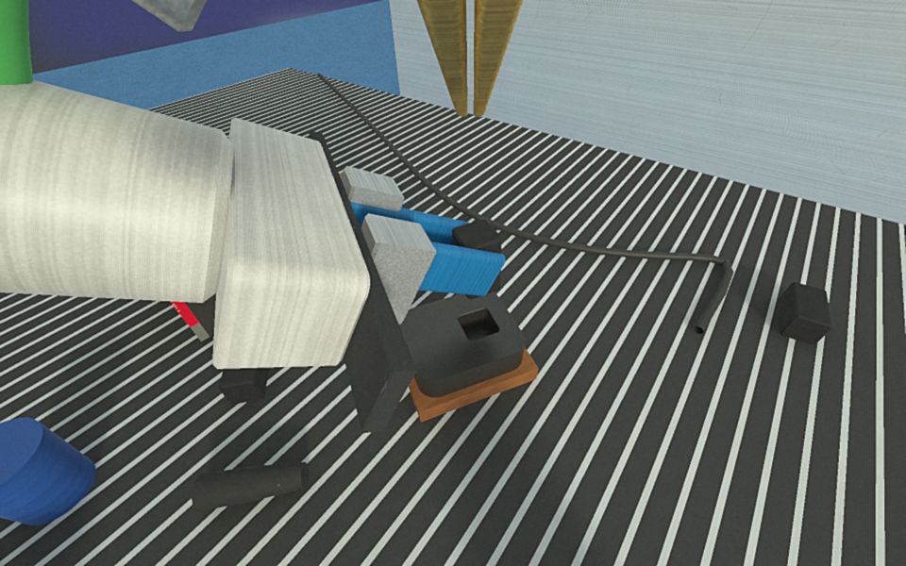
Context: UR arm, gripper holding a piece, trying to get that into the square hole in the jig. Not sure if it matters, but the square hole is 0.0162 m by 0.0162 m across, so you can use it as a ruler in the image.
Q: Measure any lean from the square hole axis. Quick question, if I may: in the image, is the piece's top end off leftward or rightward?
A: It is off 2° leftward.
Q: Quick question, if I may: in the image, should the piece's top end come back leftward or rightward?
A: It should come back 2° rightward.
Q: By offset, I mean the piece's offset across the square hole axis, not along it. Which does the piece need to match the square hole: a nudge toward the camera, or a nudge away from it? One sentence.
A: It needs a nudge toward the camera.
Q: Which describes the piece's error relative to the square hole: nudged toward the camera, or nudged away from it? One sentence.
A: It's nudged away from the camera.
